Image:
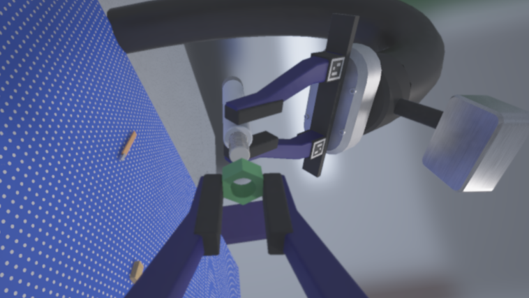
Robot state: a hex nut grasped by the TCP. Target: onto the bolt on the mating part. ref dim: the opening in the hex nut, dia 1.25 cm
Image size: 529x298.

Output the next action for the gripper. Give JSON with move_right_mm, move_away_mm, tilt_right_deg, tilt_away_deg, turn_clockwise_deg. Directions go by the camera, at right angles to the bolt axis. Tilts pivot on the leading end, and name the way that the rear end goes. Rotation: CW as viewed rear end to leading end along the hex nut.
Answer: {"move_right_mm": -0.1, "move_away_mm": 0.0, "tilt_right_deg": 1, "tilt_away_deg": -1, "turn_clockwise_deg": 0}
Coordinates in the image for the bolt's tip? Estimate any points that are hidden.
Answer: [239, 155]
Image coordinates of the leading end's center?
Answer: [241, 175]
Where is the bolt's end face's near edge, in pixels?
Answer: [238, 147]
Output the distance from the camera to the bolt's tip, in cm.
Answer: 15.8 cm
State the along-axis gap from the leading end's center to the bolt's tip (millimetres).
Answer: 17.9 mm
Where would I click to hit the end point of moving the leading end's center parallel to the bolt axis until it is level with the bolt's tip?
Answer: [239, 155]
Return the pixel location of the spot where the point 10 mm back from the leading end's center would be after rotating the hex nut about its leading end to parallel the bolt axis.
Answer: [243, 187]
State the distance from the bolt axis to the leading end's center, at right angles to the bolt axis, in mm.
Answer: 0.1 mm
